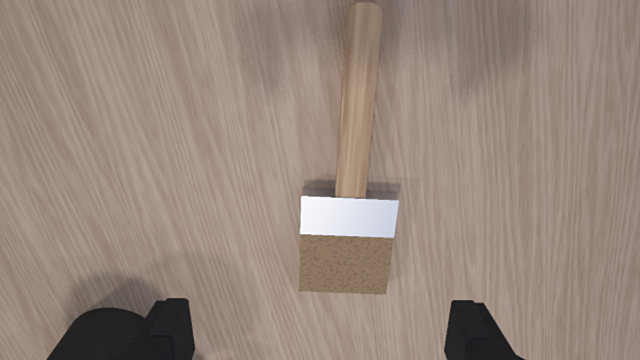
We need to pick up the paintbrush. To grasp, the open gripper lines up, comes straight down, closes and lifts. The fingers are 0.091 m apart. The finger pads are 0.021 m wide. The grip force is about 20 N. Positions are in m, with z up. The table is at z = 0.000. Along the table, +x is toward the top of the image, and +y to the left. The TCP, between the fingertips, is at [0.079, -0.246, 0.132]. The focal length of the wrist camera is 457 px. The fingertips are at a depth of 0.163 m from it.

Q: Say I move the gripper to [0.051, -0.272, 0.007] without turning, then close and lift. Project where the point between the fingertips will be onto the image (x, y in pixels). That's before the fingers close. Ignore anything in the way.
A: [362, 222]

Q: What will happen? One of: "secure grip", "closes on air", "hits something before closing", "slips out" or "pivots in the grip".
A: secure grip

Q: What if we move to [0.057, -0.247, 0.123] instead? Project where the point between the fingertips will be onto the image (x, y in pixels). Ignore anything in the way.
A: [324, 354]

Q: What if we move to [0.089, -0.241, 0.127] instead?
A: [305, 294]

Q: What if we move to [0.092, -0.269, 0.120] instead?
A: [382, 275]

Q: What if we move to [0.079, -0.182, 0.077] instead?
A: [183, 242]

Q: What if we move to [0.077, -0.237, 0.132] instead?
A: [294, 330]

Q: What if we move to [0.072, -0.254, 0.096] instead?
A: [338, 280]

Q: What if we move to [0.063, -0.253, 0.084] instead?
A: [335, 280]
